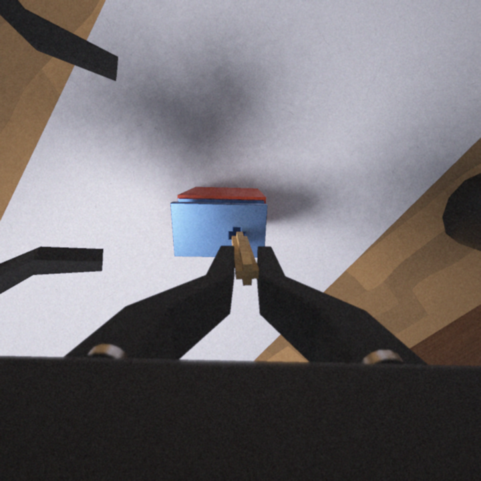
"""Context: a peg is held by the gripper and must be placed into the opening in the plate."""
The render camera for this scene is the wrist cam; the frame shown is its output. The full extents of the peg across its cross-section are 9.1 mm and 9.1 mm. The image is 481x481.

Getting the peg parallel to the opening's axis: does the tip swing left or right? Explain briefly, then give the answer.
Tip at (239, 238)
50 mm back along its center line: (247, 272)
If it were straight, that would be at (239, 276)
The difference has a component of 7.1 px right
At about 2.52 px/mm, that's 7.1 / 2.52 = 2.8 mm
Its back end leans asin(2.8 / 50) = 3° that way, so its tip points left
So: right
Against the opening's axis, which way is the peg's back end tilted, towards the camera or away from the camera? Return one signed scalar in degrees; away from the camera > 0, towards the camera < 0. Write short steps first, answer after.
If it were straight, the peg would be seen about 17° from end-on
It's seen about 16° from end-on
Its back end leans 17 - 16 = 1° towards the camera, so its tip points away from the camera
So: -1
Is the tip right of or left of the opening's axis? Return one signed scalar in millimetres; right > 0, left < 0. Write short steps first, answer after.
Tip at (239, 238), opening at (237, 235)
Gap along the axis ≈ 5.1 mm
Pushed straight in, it lands at (239, 236)
Its miss has a component of 2.3 px right
Scale that way ≈ 1.59 px/mm
Offset = 2.3 / 1.59 = 1.4 mm
So: 1.4
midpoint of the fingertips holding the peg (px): (245, 262)
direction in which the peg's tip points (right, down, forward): [-0.08, -0.29, 0.95]
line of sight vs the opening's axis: 17 degrees
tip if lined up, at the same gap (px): (237, 238)
